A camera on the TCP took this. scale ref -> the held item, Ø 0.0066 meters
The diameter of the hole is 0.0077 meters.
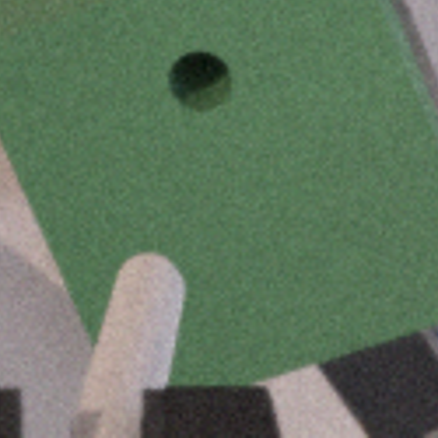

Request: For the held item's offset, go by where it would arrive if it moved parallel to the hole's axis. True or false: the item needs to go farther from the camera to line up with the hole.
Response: False

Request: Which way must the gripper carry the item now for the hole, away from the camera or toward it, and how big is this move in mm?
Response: Toward the camera, 4 mm.

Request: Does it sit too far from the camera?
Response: Yes.

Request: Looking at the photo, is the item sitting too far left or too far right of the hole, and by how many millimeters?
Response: Too far left, 5 mm

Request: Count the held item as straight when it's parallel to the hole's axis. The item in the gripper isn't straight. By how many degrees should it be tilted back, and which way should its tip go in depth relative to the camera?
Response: 9°, tip toward the camera

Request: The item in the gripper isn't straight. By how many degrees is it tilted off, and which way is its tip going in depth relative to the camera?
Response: 9°, tip away from the camera

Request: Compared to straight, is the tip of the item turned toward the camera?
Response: No

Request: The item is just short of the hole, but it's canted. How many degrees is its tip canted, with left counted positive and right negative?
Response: -5°

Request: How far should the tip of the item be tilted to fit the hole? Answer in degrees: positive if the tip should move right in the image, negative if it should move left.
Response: -5°

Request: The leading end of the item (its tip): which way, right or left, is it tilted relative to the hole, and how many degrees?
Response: Right, 5°
